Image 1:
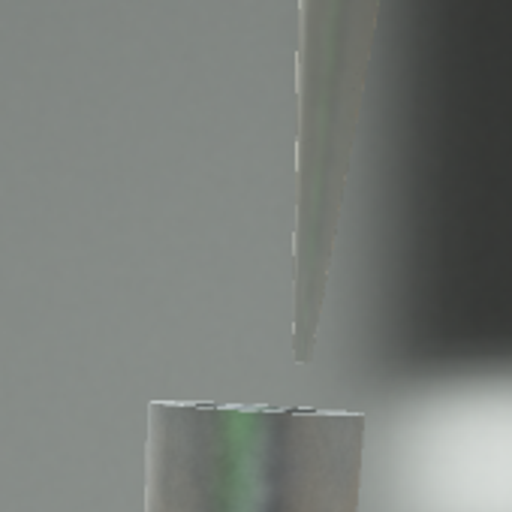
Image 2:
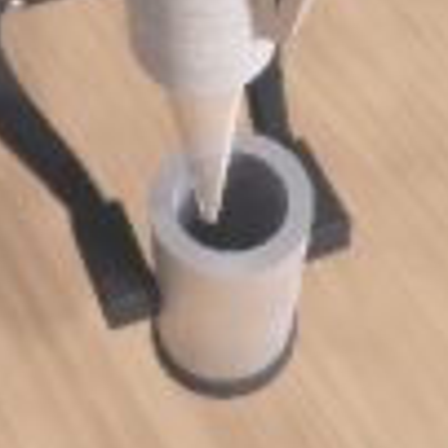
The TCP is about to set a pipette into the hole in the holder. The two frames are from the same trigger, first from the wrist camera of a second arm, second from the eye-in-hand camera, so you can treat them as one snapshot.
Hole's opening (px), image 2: [230, 200]
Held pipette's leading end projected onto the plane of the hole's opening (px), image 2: [209, 231]

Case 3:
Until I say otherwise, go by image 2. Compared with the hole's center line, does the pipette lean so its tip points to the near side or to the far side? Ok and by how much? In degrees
Far side, 3°

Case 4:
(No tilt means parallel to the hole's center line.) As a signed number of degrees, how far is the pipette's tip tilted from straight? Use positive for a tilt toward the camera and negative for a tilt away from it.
-3°
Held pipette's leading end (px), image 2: [209, 215]
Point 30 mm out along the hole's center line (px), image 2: [236, 106]

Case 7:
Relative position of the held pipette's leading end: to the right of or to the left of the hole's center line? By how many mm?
Left, 3 mm

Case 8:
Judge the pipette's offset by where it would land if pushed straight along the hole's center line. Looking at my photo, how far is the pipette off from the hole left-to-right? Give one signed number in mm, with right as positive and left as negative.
-3 mm
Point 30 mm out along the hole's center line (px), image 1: [271, 147]

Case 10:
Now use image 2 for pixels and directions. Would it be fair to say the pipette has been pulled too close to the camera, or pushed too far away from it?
pulled

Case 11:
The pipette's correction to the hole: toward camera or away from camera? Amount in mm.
Away from camera, 6 mm.
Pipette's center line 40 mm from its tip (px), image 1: [336, 16]
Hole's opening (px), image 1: [256, 408]
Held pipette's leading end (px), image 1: [301, 362]
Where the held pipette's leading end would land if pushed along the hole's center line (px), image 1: [298, 409]

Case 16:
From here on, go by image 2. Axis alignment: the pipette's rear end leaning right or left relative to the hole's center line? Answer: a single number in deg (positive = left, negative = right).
1

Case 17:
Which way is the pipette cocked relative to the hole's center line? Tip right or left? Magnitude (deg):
Right, 1°
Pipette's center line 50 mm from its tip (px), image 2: [203, 50]

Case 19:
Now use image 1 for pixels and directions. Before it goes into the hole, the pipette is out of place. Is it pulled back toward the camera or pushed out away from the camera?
Pushed out

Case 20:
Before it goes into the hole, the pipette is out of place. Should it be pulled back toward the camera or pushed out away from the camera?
Pulled back

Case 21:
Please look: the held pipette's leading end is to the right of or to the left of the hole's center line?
Right

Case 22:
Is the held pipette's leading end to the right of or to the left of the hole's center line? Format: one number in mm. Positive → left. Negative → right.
-5
